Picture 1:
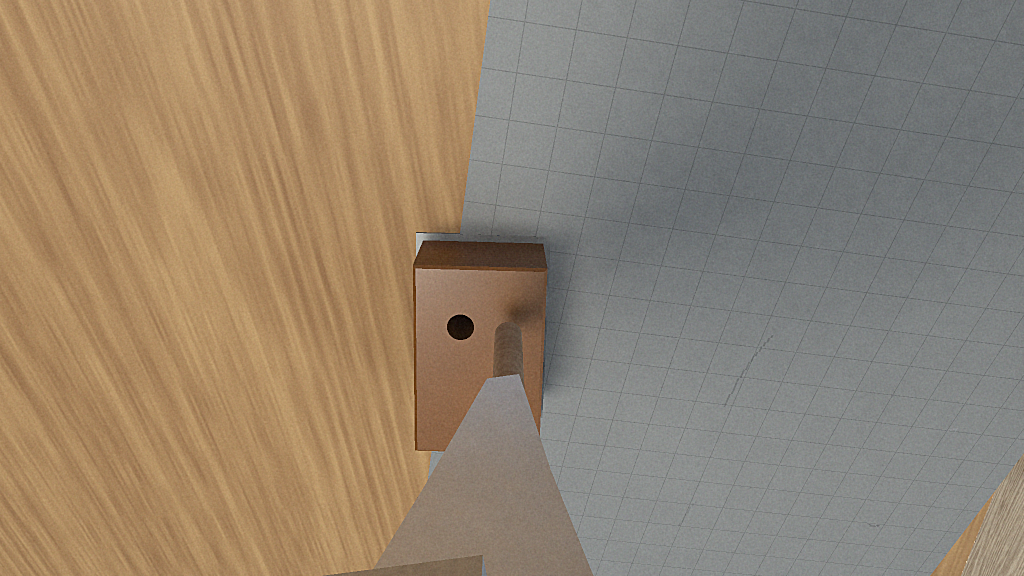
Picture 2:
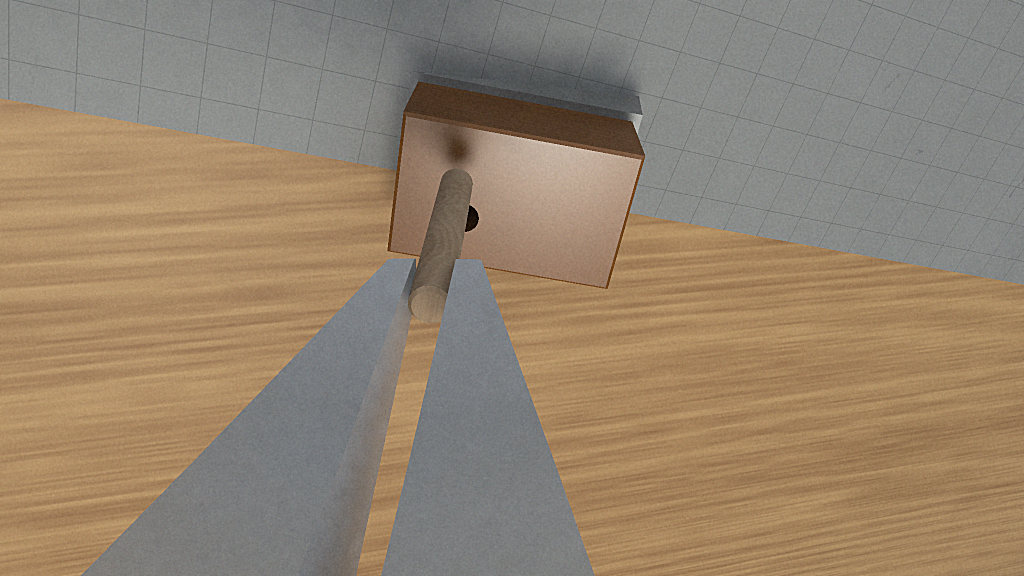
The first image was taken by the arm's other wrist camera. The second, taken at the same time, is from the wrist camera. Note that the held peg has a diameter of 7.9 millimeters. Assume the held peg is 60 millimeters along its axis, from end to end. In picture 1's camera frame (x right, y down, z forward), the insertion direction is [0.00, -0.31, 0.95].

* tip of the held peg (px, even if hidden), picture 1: (508, 333)
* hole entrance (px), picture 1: (460, 327)
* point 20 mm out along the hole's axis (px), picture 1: (456, 352)
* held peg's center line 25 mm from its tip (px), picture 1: (508, 368)
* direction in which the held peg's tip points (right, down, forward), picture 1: [0.00, -0.31, 0.95]
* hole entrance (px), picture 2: (463, 217)
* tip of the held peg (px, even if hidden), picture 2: (457, 182)
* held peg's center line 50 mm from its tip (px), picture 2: (435, 280)
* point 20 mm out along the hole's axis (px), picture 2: (457, 251)
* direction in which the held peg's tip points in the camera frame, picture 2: [0.02, -0.49, 0.87]
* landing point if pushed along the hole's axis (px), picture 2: (460, 165)
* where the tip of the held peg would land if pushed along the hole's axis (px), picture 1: (508, 319)
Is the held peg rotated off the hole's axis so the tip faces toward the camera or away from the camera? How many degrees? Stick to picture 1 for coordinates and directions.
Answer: 0 deg
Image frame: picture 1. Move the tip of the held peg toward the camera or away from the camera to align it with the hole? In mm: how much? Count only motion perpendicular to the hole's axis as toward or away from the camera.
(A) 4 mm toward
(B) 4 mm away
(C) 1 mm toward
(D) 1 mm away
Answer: B
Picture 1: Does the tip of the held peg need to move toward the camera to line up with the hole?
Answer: no
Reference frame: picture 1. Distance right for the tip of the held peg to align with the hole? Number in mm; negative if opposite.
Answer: -14
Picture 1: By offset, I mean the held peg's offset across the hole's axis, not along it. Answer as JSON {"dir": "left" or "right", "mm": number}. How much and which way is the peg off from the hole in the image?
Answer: {"dir": "right", "mm": 14}
